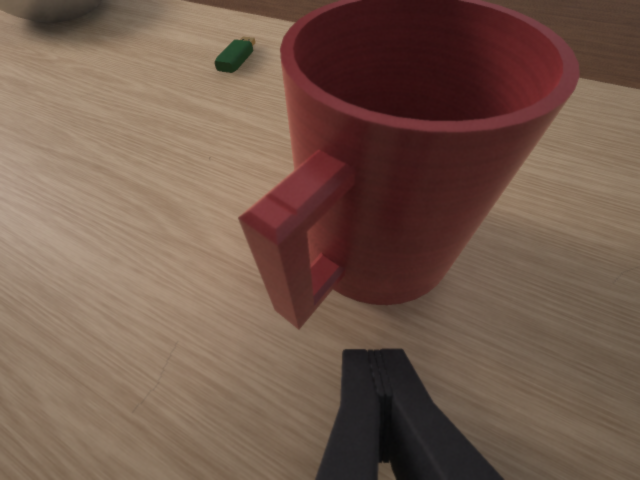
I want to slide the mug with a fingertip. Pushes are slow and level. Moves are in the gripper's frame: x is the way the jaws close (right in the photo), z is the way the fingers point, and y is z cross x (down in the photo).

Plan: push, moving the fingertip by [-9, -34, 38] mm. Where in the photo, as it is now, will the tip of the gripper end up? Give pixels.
[338, 254]

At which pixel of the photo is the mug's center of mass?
[380, 190]

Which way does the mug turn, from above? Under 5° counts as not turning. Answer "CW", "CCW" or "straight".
CW

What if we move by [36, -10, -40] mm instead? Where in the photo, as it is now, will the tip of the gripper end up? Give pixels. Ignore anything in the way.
[579, 472]
